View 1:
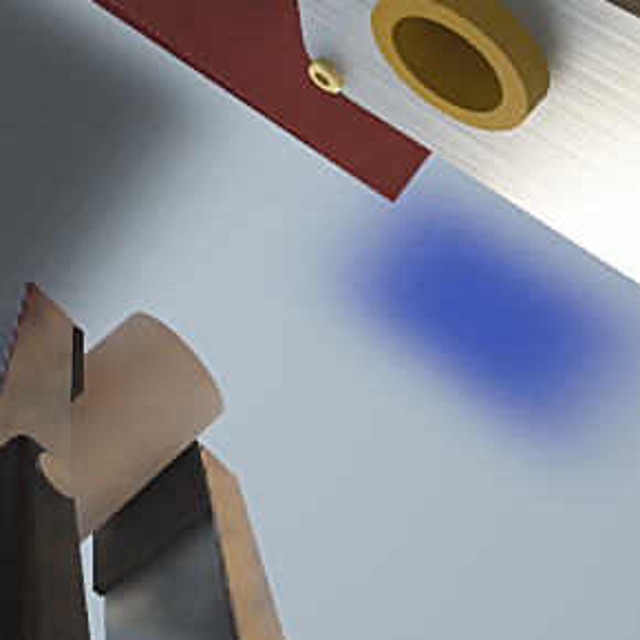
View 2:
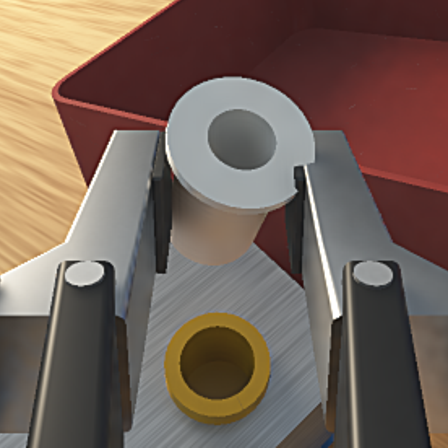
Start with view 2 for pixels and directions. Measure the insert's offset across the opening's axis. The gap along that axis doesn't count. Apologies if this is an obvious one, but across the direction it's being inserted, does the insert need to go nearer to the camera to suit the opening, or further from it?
nearer

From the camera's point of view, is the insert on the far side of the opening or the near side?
The far side

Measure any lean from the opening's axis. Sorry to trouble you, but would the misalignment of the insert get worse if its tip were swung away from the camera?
Yes

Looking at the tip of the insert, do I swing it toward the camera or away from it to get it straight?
Toward

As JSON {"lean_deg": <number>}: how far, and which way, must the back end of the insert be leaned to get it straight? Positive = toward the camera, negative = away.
{"lean_deg": -11}

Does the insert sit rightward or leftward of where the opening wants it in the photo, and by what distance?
Leftward, 0.7 mm

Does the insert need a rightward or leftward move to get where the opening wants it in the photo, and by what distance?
Rightward, 0.7 mm

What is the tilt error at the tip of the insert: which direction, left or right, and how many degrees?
Left, 10°
